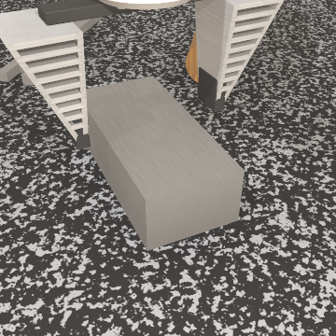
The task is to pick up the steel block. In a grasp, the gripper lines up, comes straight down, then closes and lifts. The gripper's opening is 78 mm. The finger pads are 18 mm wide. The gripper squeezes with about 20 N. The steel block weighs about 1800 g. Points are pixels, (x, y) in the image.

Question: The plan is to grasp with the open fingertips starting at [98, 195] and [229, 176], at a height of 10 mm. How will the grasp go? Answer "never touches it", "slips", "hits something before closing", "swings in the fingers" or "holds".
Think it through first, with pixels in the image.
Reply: Way in: clear.
The fingers overlap it by 26 mm from their tips.
Width at the pads: 59 mm
Once gripped, the pads press on it about 10° from head-on.
Weight: about 1800 g
Center of mass: [150, 150], 26 mm horizontally from the middle of where it's gripped
That's more twist than the pads can resist.
Answer: swings in the fingers
